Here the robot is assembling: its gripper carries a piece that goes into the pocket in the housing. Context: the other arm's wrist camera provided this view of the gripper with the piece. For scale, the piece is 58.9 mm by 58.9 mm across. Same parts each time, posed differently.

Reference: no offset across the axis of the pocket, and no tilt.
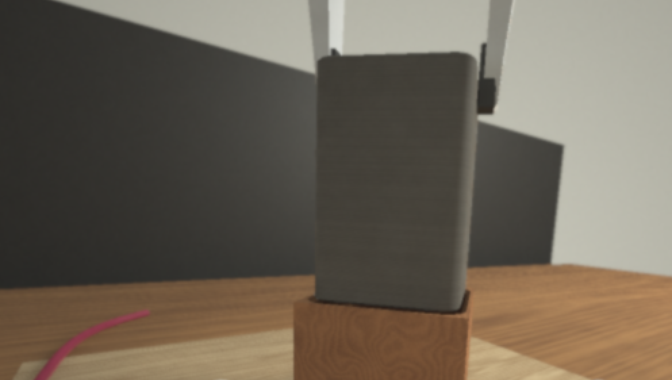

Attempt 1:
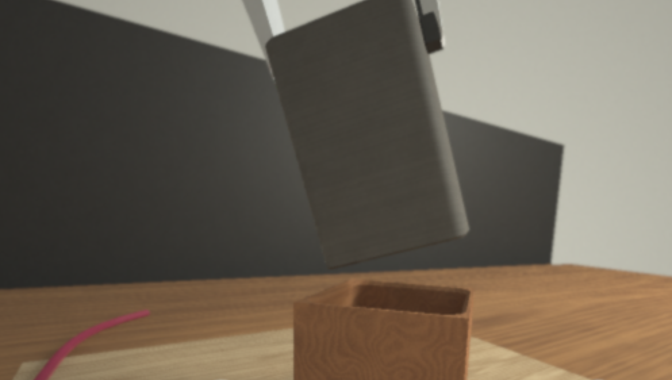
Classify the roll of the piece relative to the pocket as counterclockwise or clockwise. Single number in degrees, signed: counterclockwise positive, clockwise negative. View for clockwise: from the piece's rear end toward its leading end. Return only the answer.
0.4

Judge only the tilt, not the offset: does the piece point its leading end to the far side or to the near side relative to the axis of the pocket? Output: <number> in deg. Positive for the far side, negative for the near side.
-1.7

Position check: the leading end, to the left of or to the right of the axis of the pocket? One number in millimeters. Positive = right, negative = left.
3

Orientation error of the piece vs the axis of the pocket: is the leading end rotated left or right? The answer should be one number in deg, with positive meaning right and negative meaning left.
16.9
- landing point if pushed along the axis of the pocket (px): (403, 292)

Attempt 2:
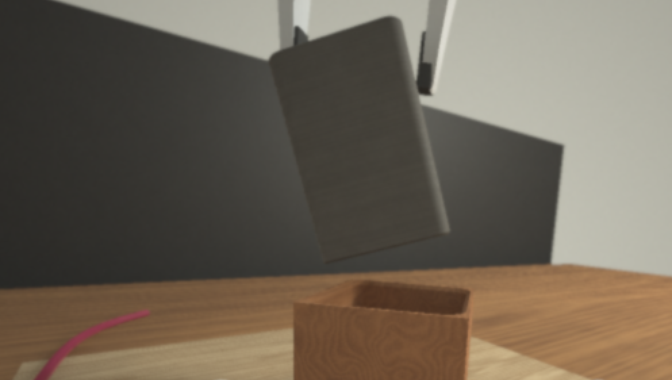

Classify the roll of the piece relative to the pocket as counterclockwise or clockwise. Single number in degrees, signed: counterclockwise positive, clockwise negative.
5.9

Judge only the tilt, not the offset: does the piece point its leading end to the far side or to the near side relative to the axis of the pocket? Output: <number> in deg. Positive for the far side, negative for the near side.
-2.2

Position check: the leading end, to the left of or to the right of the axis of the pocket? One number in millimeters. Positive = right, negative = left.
-3

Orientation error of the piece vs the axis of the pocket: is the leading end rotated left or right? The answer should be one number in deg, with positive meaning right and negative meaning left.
16.5
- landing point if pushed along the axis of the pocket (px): (391, 285)

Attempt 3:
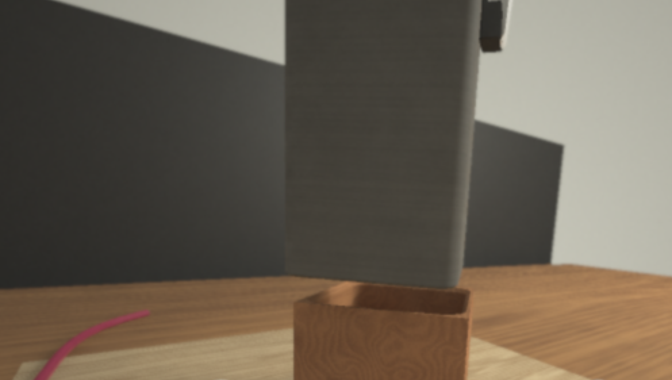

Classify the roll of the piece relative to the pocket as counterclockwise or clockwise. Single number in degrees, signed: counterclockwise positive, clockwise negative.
1.4

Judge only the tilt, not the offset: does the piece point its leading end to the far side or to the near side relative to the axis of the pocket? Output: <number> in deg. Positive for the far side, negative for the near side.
1.1

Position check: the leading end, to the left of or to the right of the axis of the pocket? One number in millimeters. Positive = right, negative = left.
-6

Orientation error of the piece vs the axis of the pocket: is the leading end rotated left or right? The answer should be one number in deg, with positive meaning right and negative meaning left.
-0.3
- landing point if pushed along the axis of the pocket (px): (383, 304)

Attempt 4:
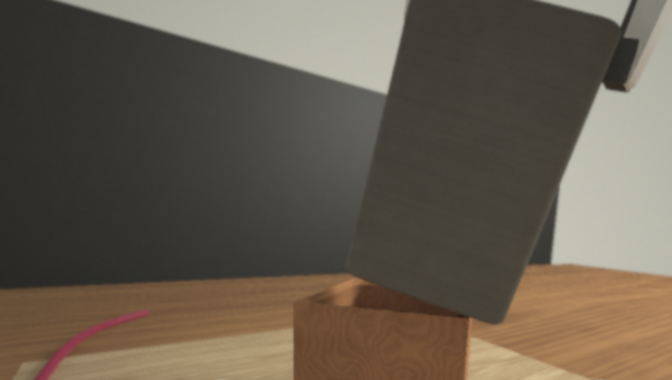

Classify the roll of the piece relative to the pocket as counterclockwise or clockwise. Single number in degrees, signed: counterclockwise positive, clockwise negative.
0.1

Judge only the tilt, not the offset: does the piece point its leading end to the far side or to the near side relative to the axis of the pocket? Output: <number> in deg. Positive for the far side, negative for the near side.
10.6

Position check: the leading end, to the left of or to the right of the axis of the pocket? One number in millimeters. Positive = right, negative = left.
15

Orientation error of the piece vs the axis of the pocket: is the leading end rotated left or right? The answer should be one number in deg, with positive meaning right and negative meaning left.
-13.4
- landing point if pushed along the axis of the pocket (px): (431, 303)

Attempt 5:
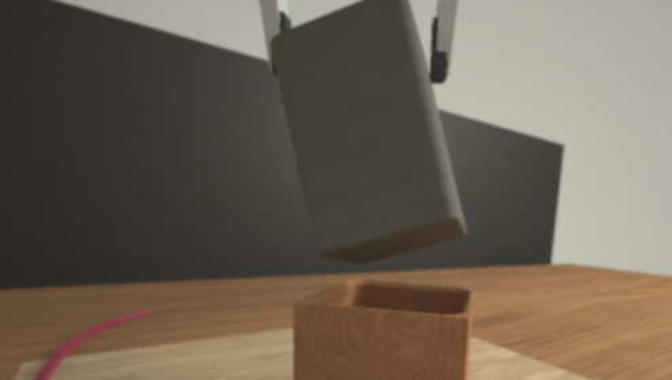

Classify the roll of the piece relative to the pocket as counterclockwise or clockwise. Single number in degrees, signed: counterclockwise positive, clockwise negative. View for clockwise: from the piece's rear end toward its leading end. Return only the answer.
0.1

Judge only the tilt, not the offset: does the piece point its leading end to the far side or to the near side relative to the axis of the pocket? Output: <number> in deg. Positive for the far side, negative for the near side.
-12.4

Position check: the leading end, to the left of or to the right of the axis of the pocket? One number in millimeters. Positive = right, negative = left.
0

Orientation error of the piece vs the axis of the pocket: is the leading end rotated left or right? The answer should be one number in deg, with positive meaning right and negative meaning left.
15.2
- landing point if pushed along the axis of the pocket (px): (397, 294)

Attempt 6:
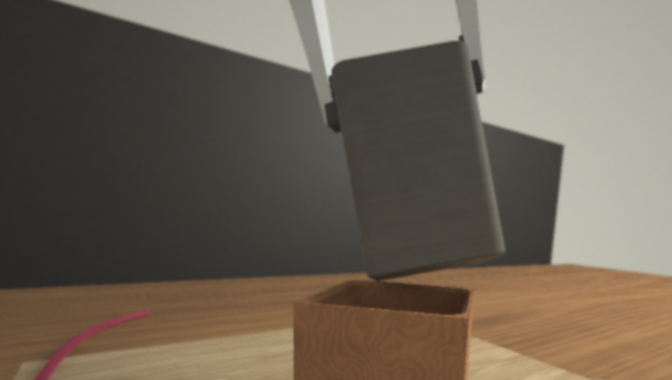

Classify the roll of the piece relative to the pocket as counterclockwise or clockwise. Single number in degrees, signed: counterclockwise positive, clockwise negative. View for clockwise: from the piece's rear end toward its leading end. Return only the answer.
11.9

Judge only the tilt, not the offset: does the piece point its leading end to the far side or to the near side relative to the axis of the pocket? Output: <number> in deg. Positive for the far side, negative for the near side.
-9.9

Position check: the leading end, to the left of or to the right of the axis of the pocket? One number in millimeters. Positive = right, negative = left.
16

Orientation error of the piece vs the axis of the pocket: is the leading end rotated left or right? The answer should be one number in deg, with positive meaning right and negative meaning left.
13.2
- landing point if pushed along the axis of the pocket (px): (431, 291)
